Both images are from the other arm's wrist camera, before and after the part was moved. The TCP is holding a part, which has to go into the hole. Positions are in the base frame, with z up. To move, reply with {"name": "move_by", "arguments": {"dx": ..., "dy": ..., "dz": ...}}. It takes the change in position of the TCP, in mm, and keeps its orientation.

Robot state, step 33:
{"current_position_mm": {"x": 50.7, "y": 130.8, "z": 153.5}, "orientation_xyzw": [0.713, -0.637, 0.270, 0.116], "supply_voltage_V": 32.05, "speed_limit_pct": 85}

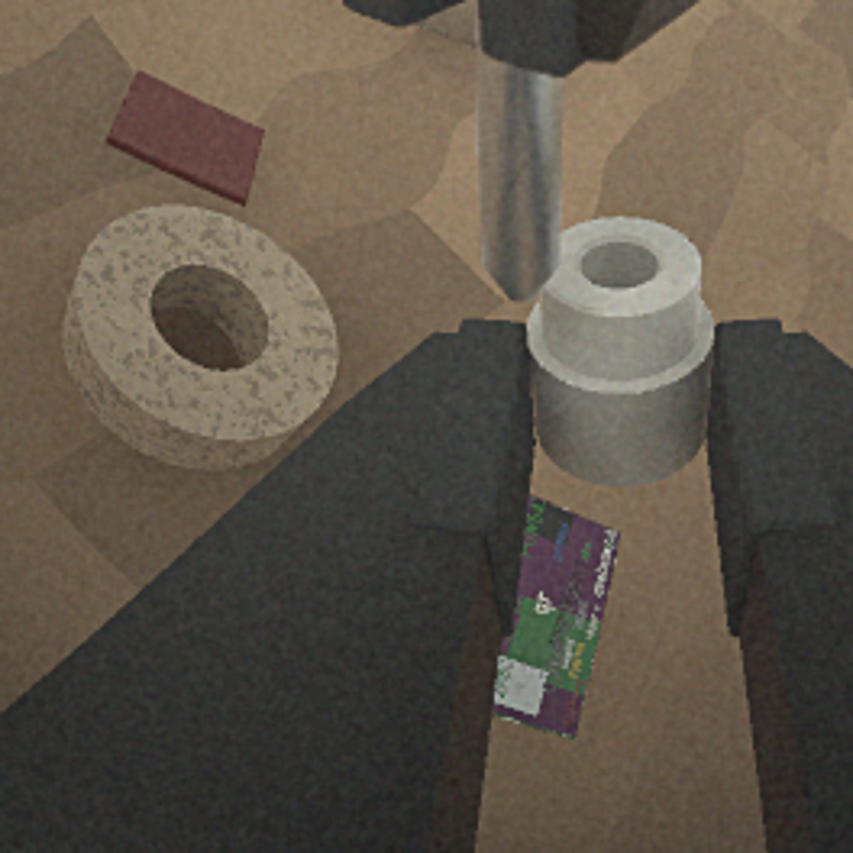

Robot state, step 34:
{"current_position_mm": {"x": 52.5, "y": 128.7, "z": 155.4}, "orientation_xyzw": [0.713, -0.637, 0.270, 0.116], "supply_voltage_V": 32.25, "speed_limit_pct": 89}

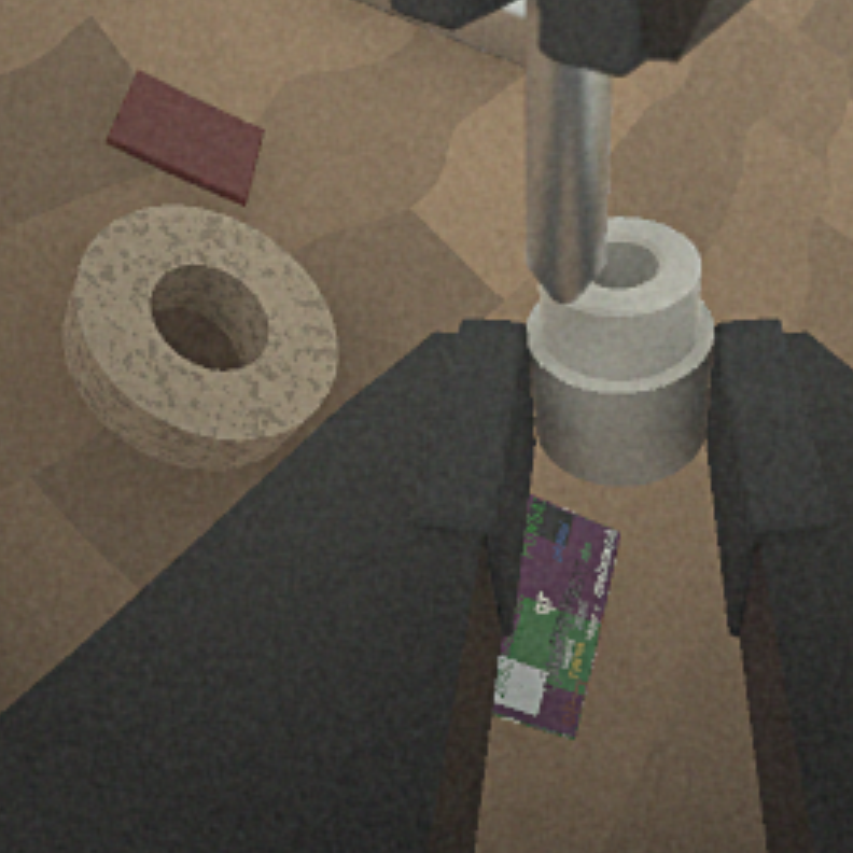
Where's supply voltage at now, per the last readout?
32.25 V
